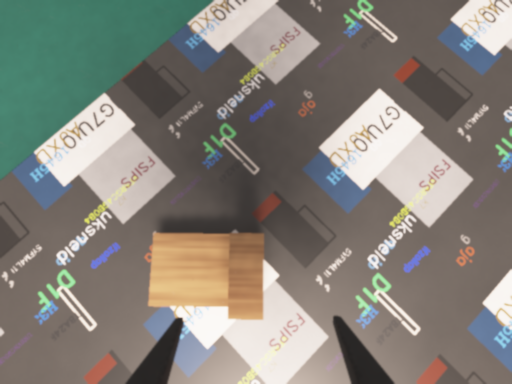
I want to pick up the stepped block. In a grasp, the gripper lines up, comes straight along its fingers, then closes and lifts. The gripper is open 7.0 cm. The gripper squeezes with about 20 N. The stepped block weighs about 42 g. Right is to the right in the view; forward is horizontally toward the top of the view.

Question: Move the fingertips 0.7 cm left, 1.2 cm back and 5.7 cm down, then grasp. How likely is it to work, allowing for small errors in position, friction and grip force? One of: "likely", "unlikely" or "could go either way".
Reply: unlikely

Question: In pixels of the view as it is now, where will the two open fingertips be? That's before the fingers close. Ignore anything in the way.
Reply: (194, 315) and (300, 314)

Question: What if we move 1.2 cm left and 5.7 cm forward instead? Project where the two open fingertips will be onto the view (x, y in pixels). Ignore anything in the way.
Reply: (164, 199) and (303, 198)

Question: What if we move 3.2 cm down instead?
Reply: (197, 305) and (318, 304)
